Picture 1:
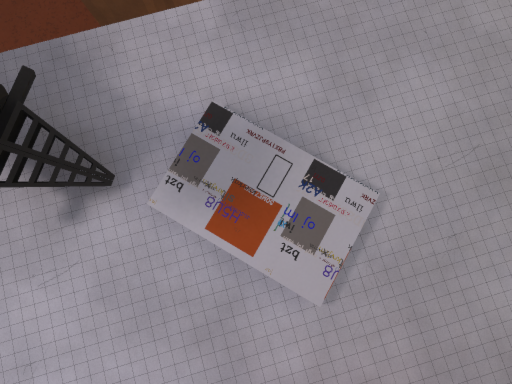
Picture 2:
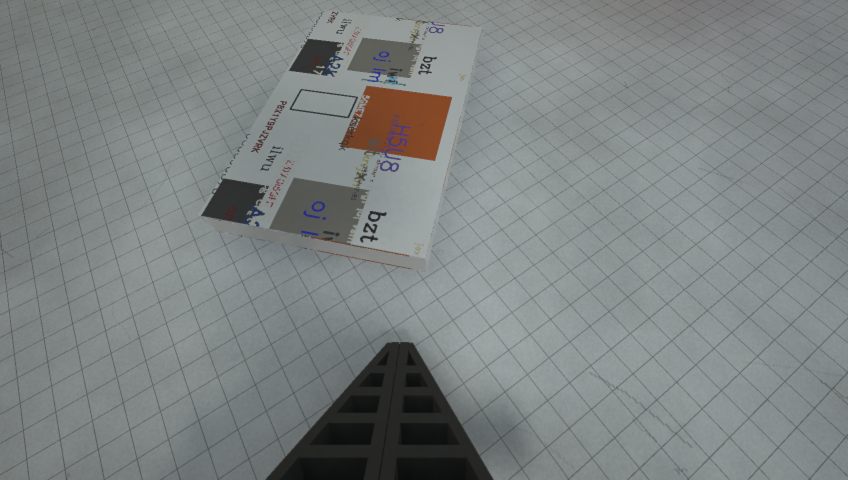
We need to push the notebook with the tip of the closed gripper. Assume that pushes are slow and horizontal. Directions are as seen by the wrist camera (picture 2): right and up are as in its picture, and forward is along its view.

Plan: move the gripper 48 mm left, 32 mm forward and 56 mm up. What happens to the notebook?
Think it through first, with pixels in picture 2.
The push goes from [400, 351] to [282, 184].
In picture 2, it goes mostly up.
The center of mass is at [364, 116].
The push's line passes left of the center of mass.
Pushing up, left of the center of mass, turns it clockwise.
Answer: It slides, and turns clockwise by about 15° (seen from above).
